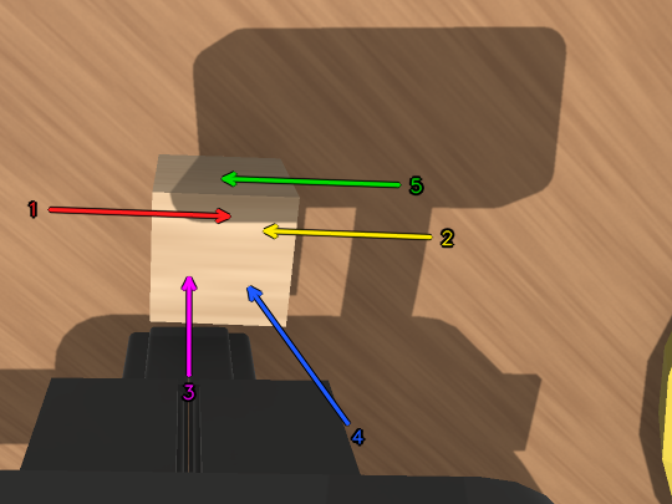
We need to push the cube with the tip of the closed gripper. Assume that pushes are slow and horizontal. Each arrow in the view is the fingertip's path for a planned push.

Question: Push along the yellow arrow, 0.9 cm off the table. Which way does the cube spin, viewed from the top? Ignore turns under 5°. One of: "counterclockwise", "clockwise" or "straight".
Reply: straight
